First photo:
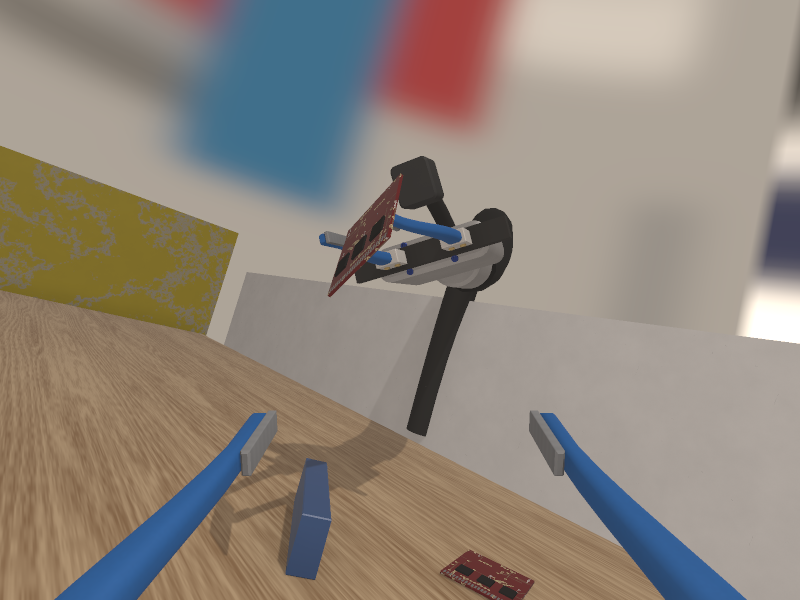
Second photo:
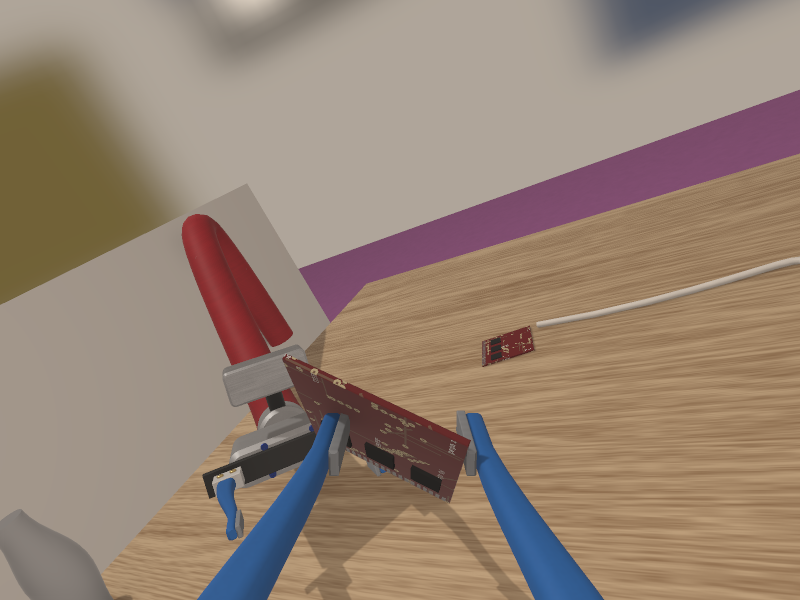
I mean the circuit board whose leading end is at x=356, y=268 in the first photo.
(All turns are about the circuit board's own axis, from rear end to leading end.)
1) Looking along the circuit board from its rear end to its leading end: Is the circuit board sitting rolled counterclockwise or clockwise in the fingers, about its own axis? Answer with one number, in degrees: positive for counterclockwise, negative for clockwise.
-26
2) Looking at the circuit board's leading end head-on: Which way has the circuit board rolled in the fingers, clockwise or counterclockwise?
counterclockwise
